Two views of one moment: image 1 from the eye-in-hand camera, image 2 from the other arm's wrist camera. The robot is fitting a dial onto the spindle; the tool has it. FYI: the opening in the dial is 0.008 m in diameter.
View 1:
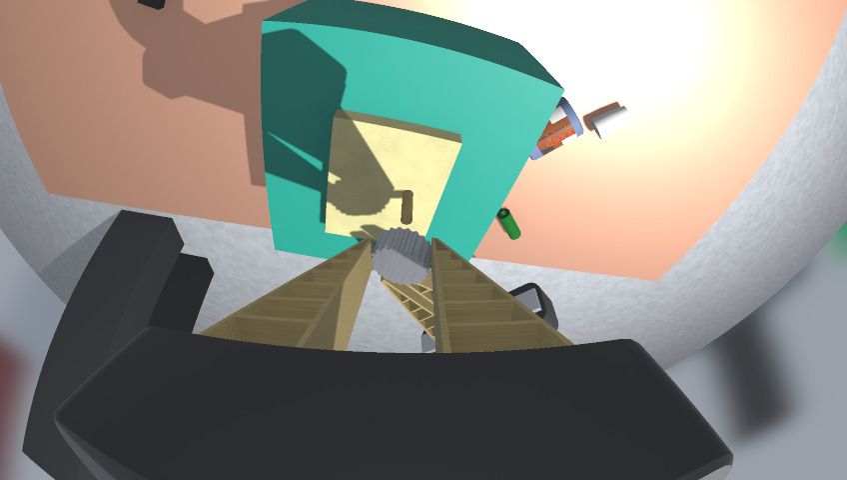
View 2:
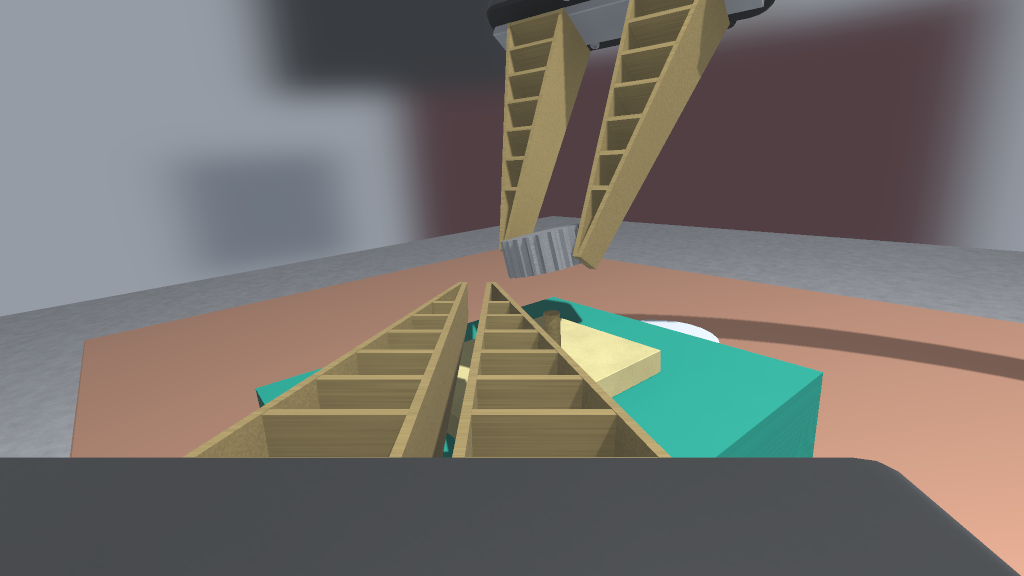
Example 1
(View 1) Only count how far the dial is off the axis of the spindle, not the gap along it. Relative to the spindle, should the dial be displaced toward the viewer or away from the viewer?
Toward the viewer
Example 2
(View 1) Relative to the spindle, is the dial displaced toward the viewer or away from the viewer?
Away from the viewer
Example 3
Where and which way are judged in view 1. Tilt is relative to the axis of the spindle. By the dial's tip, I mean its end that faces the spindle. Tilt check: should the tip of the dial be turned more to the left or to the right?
left
